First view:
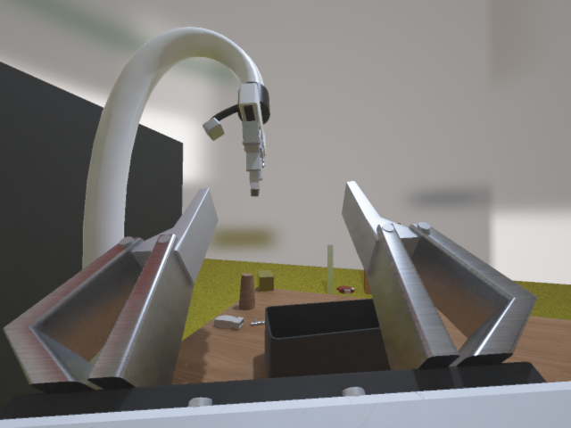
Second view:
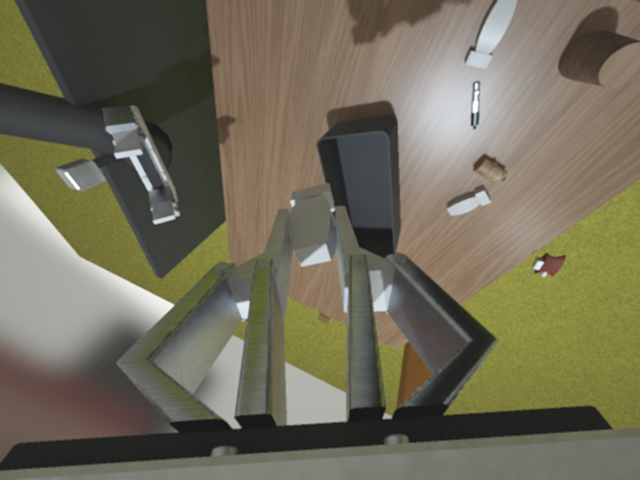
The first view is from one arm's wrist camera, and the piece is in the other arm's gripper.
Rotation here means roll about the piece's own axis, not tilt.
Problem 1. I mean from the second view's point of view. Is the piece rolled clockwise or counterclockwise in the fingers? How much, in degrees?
11.8° counterclockwise
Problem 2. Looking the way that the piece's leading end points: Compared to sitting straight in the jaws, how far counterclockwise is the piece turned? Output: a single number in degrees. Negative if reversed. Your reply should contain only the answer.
11.8
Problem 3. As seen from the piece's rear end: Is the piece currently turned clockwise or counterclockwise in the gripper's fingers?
Counterclockwise
